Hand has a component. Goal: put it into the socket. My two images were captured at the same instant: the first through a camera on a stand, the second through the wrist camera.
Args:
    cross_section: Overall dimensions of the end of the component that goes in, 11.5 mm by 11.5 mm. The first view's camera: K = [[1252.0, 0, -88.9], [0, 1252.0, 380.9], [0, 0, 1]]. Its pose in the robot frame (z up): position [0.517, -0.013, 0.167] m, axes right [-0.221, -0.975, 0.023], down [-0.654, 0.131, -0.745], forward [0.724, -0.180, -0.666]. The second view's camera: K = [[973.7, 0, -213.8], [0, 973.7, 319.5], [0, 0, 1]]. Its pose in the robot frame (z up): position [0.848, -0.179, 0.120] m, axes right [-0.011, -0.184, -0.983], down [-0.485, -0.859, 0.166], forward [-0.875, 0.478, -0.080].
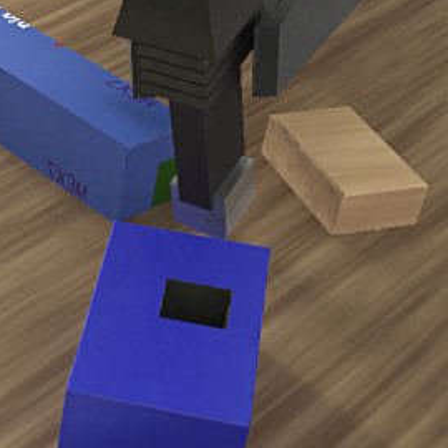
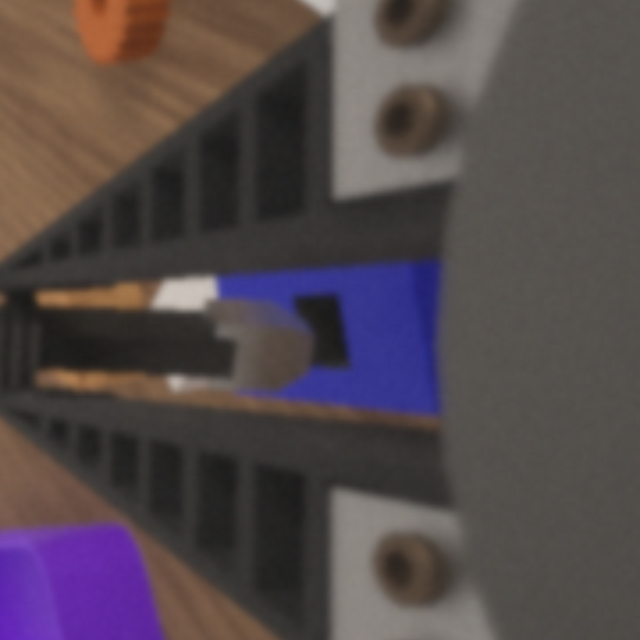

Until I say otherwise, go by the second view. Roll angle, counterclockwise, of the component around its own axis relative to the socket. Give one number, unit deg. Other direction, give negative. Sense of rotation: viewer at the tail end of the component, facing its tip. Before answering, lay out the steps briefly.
Across its tip, its midline runs from (302,365) to (309,327)
Matched to the socket, that would run from (305,367) to (306,326)
So it's rolled about 22° clockwise
=> -22
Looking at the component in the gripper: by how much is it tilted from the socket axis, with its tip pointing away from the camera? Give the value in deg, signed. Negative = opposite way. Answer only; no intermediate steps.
-15
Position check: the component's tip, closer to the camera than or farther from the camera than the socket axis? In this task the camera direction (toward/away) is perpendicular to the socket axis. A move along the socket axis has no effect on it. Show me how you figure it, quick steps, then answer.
The second view: tip at (305,346), socket at (320,331)
The first view: tip at (215,223), socket at (196,303)
Let g be the gap along the axis, d the offset away from the second view's camera, and s the offset downward in the second view
s ≈ 2.1 mm
In the second view it looks 2.6 mm out along the axis: 0.84 g + 0.54 d = 2.6
In the first view it looks 16.4 mm out along the axis: 0.8 g - 0.59 d + 0.08 s = 16.4
Solving: g = 11.1 mm, d = -12.5 mm
=> closer
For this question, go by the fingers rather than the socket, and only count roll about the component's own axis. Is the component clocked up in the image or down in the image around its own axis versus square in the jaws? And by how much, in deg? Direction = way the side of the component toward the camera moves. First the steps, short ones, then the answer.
Across its tip, its midline runs from (302,365) to (309,327)
Square in the fingers, that would run from (305,367) to (306,326)
So it's rolled about 23° down in the image
=> 23° down
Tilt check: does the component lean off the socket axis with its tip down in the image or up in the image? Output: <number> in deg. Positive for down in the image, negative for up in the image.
13
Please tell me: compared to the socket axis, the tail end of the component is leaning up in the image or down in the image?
up
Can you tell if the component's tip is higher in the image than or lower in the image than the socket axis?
lower
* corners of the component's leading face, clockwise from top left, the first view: (209,206), (239,216), (222,240), (192,229)
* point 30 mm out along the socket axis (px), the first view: (224,174)
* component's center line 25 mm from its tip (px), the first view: (208,133)
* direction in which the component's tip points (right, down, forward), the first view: [0.24, 0.56, 0.79]
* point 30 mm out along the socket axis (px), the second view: (159,360)
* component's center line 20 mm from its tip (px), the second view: (175,341)
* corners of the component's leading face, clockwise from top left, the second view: (303,319), (315,335), (308,373), (297,356)
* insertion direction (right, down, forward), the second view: [0.98, -0.17, 0.08]
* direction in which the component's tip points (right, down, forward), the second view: [0.98, 0.03, -0.20]
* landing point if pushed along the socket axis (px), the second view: (369,335)
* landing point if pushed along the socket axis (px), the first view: (206,267)
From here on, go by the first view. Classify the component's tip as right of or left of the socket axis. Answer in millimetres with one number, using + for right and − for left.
0.4
